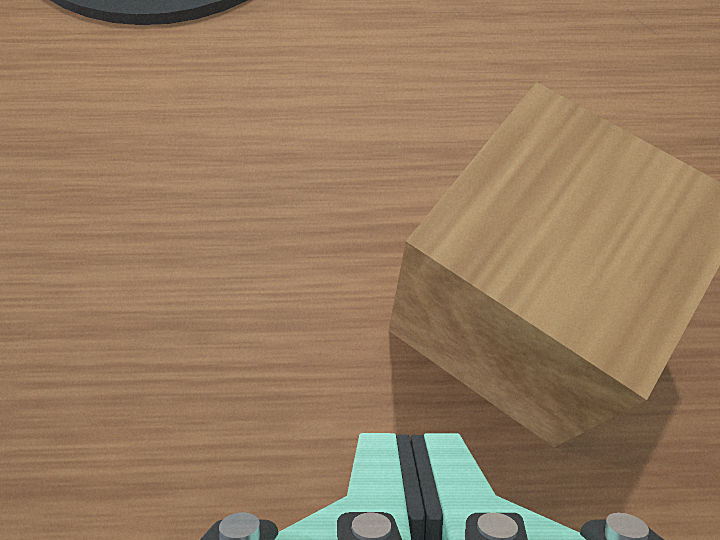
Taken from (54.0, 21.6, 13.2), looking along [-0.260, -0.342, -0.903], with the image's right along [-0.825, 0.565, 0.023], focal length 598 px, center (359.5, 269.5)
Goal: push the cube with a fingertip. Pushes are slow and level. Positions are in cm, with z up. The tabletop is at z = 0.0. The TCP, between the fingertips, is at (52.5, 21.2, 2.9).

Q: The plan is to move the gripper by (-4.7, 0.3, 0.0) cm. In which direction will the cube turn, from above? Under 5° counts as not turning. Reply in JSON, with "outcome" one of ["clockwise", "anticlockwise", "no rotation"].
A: {"outcome": "anticlockwise"}
